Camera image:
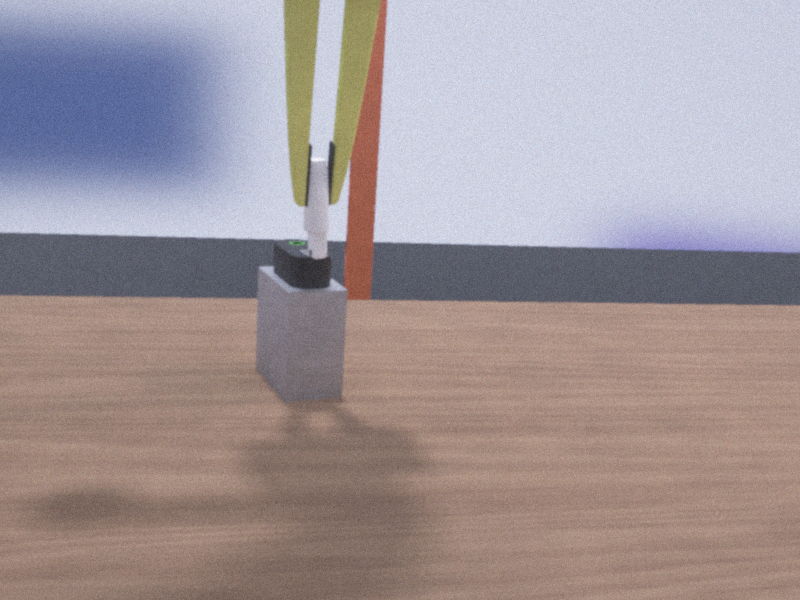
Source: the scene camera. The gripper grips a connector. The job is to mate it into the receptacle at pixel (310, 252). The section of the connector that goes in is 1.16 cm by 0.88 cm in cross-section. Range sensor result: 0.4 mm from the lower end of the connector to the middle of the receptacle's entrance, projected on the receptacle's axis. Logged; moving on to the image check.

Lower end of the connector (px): (316, 256)
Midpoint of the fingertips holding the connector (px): (316, 203)
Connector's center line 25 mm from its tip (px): (315, 213)
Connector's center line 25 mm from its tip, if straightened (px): (318, 213)
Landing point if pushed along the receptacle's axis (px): (316, 257)
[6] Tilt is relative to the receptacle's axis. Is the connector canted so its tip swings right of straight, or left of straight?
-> Right
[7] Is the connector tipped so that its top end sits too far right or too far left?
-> left
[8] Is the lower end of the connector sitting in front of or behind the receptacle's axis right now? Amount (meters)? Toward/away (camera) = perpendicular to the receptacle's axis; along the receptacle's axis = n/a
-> Unclear from this view: somewhere between 0.0130 m in front and 0.0010 m in front. I'd look again from closer, or from another side.
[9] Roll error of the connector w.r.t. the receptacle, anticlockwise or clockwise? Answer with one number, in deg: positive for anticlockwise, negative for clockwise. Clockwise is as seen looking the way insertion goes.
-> 0
